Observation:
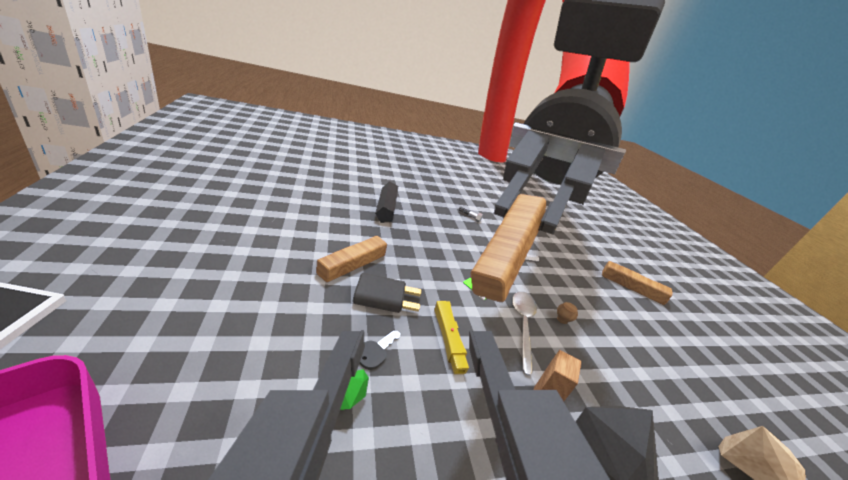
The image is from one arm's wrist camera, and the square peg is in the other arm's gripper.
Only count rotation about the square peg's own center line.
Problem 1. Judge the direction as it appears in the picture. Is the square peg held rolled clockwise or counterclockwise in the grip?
counterclockwise

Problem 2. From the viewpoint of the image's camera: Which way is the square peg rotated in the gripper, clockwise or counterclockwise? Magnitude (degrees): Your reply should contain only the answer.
11° counterclockwise

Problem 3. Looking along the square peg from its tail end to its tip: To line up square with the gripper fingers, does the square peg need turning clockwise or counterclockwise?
counterclockwise
